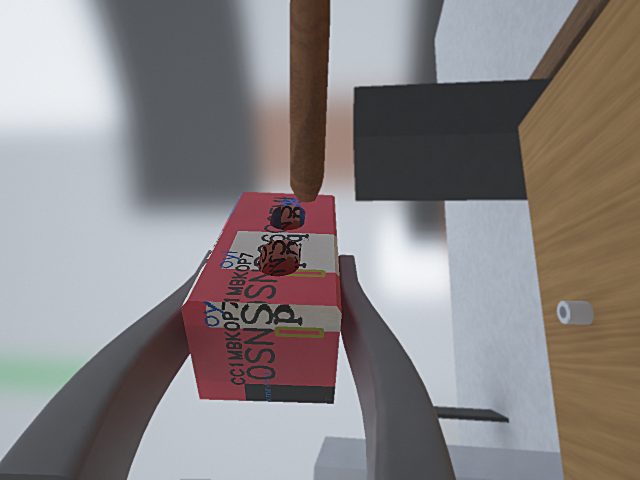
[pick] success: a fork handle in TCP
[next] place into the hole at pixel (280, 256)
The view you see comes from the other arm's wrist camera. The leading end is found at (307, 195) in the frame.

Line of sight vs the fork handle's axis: 70°
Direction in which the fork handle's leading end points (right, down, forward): [-0.03, 0.89, 0.46]
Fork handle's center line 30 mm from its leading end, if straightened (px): (310, 63)
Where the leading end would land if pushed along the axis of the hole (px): (305, 271)
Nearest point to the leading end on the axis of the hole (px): (278, 183)

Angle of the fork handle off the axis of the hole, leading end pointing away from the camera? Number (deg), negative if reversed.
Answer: -3

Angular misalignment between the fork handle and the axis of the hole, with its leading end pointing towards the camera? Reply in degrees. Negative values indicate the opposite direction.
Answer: 3

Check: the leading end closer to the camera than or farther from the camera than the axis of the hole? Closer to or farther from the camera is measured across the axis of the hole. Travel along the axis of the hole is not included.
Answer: Closer

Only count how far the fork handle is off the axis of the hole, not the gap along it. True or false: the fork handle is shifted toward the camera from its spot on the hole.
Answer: True

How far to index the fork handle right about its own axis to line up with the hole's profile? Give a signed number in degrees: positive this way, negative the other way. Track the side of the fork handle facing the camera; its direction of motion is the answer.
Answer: 4

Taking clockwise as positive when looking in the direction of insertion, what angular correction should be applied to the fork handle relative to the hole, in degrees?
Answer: -4°

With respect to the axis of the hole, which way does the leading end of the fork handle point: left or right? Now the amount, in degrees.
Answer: 0°

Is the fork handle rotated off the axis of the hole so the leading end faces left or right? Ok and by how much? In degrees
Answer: 0°

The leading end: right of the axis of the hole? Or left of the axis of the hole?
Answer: Right
